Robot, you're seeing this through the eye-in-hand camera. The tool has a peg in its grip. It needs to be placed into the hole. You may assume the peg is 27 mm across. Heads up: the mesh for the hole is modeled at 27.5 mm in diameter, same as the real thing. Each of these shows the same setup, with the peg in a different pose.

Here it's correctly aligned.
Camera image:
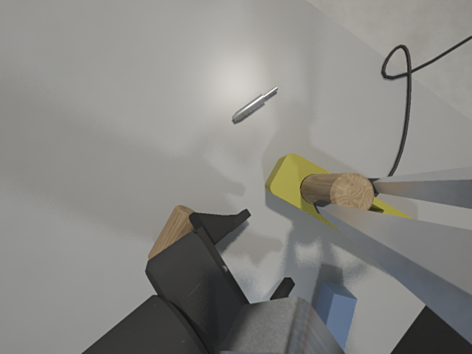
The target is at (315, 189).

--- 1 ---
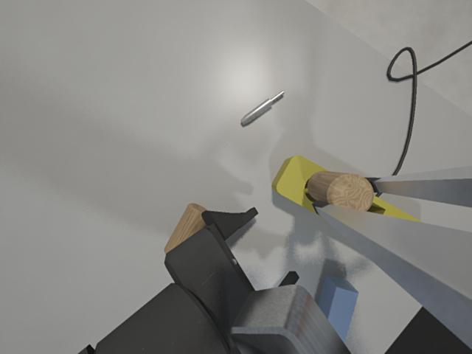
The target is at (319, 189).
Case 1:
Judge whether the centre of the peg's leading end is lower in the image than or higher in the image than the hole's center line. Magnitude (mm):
3.7 mm higher
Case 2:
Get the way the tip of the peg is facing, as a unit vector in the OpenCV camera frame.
[0.13, -0.06, 0.99]
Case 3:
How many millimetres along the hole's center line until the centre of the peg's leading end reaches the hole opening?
11.5 mm

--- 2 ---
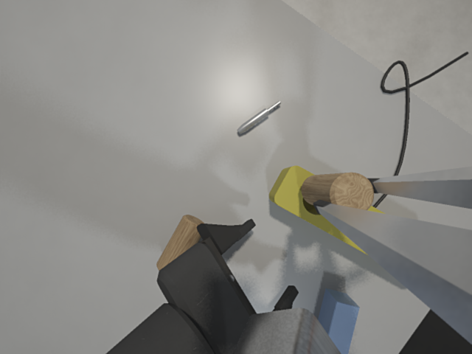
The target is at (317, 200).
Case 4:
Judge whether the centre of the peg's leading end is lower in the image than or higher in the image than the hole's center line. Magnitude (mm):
9.0 mm higher
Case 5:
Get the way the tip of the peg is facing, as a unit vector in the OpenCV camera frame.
[0.01, 0.02, 1.00]
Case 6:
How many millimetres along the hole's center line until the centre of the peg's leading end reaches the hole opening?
7.6 mm

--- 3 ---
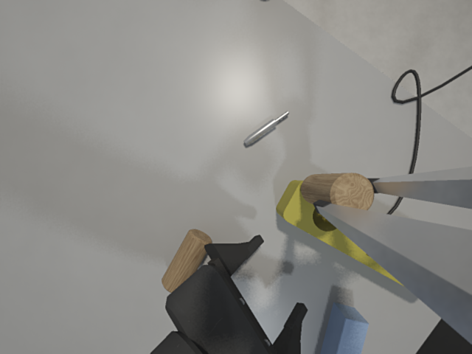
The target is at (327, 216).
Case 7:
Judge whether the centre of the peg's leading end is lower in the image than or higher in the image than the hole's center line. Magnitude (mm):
20.3 mm higher
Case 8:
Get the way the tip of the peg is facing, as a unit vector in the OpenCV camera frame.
[0.00, 0.00, 1.00]
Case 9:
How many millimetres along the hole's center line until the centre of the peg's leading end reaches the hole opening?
2.4 mm

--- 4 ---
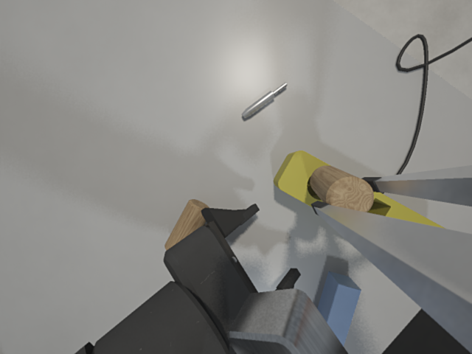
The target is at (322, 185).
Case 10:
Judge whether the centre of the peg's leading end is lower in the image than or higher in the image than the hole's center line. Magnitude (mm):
5.4 mm higher
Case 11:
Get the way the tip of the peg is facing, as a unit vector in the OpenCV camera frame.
[0.18, -0.18, 0.97]
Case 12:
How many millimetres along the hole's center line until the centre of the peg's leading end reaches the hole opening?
6.6 mm

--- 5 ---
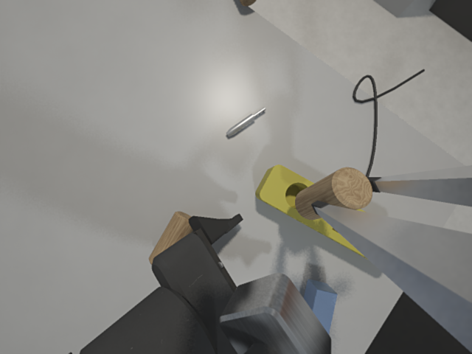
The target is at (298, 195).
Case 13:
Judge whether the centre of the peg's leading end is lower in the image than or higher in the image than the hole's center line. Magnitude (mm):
6.9 mm lower
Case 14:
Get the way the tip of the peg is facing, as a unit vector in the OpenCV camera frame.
[-0.14, 0.32, 0.94]
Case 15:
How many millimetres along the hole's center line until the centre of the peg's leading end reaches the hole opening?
Can't tell exactly from this far: roughly 11 to 33 mm. A closer look would settle it.

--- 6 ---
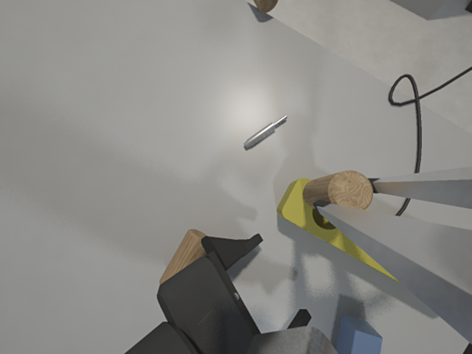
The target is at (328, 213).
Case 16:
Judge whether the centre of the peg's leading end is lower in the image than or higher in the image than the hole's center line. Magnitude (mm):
17.2 mm higher
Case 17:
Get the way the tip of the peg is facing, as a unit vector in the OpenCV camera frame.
[0.05, 0.11, 0.99]
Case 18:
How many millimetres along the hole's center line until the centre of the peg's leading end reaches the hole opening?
0.3 mm
